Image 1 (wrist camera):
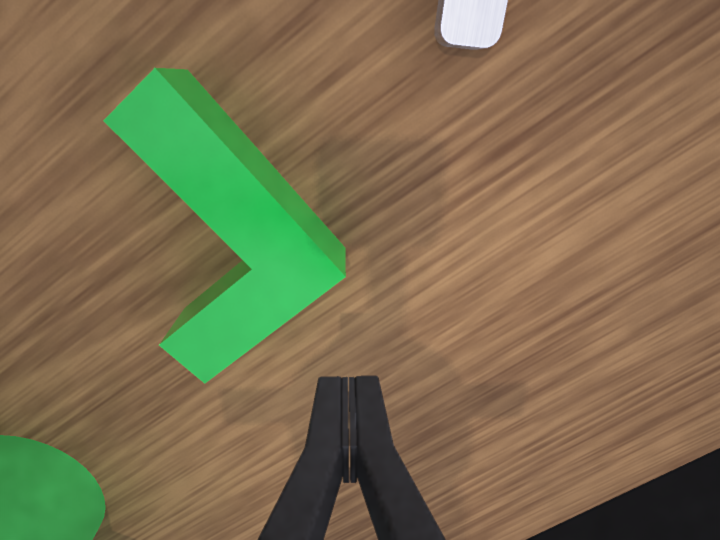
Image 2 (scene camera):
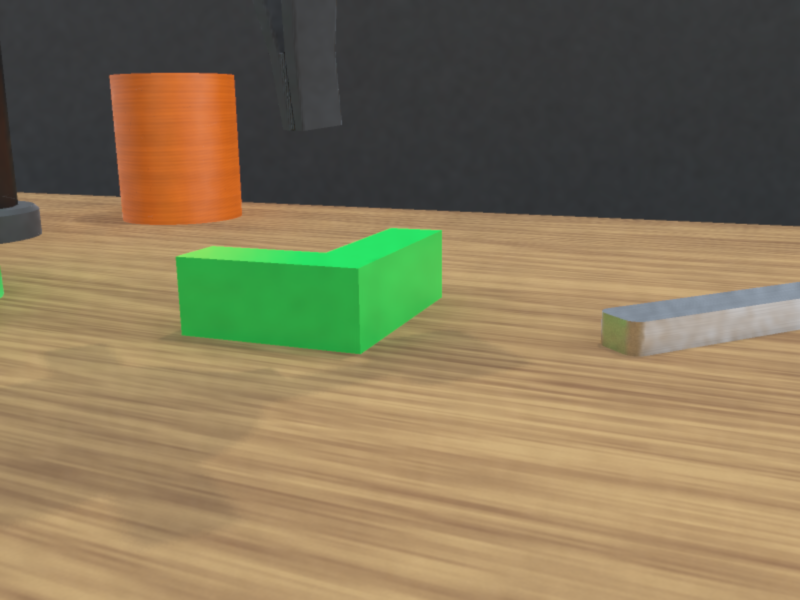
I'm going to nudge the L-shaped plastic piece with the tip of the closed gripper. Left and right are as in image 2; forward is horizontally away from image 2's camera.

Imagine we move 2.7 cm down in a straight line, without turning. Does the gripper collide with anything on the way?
No.
